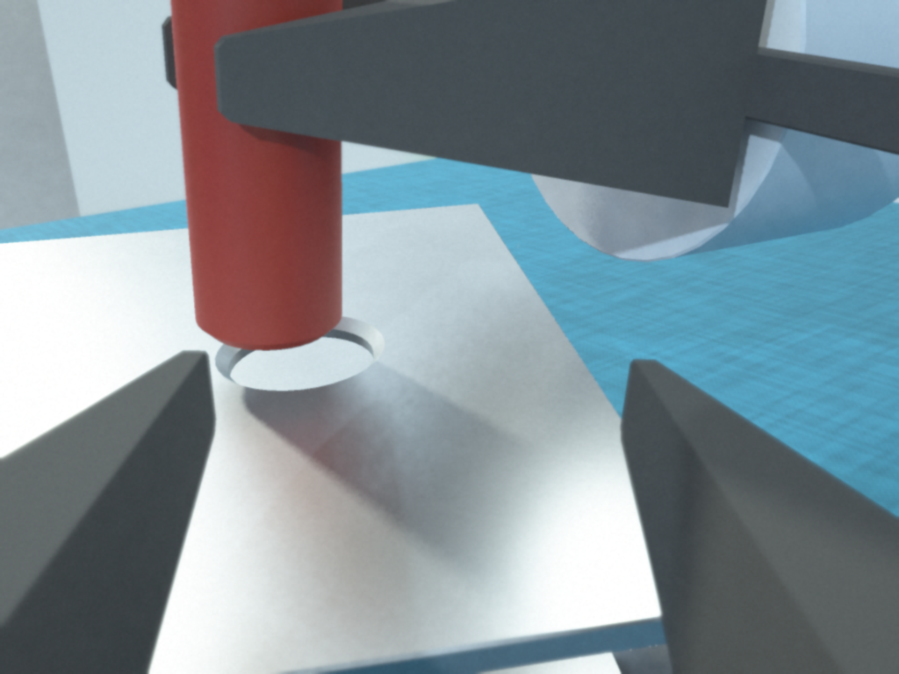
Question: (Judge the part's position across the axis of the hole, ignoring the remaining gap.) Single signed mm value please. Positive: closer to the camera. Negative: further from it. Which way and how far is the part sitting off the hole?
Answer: 1.5

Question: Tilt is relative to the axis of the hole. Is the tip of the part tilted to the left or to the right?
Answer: The tip is tilted to the left.

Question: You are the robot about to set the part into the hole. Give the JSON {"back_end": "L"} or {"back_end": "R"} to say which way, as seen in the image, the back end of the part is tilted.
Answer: {"back_end": "R"}

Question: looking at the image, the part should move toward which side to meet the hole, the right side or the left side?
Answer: the right side
